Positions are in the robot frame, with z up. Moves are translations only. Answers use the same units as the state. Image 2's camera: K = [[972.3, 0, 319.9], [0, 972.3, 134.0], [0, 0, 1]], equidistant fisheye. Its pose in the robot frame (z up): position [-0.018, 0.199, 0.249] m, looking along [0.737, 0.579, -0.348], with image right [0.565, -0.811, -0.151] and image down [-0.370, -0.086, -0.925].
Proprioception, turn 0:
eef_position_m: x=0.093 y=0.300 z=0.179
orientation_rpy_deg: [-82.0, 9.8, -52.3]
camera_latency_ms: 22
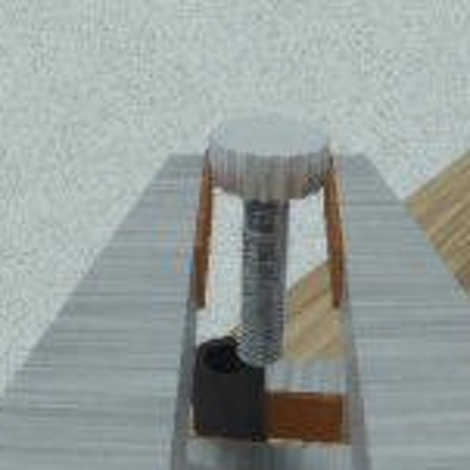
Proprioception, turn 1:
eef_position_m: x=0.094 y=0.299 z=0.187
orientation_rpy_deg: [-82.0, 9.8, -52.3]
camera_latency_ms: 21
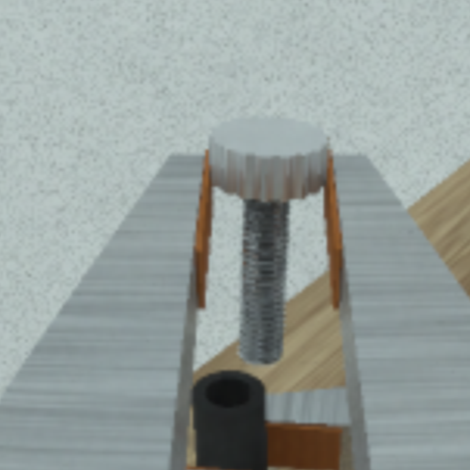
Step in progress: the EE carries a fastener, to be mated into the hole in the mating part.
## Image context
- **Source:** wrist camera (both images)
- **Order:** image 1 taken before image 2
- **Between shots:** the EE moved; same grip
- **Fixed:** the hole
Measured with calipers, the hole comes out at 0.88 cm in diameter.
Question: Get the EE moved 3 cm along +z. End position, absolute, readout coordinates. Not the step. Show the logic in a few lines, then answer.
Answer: Now at x=0.094 y=0.299 z=0.187
Move by x=0.000 y=0.000 z=0.030
x: 0.094 + 0.000 = 0.094
y: 0.299 + 0.000 = 0.299
z: 0.187 + 0.030 = 0.217
So: x=0.094 y=0.299 z=0.217
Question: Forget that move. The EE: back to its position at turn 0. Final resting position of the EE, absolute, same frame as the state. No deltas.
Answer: x=0.093 y=0.300 z=0.179
